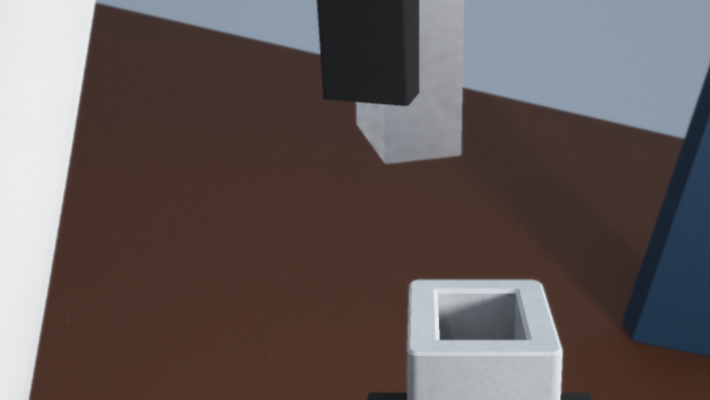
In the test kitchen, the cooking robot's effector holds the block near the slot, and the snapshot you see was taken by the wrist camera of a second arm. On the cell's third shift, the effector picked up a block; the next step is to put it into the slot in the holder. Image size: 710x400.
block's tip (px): [406, 140]
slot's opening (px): [479, 312]
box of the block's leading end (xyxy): [356, 119, 461, 165]
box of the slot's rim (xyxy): [437, 289, 527, 338]
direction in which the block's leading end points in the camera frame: [0.00, 0.93, 0.37]
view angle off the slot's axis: 66 degrees
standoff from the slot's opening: 24.9 mm
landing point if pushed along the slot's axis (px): [407, 313]
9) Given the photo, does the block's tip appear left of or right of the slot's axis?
left
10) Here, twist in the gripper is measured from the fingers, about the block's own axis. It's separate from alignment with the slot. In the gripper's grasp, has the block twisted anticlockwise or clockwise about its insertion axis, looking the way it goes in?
Anticlockwise
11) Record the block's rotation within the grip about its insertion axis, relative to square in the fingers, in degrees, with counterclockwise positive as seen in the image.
+31°
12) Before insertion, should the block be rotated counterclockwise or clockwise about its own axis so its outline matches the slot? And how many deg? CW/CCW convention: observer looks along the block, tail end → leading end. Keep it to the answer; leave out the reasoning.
clockwise, 17 degrees
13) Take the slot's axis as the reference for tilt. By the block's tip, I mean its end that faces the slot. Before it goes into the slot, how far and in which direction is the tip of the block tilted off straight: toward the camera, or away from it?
7° away from the camera
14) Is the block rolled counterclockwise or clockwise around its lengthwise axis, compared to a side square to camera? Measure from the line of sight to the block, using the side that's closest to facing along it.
counterclockwise
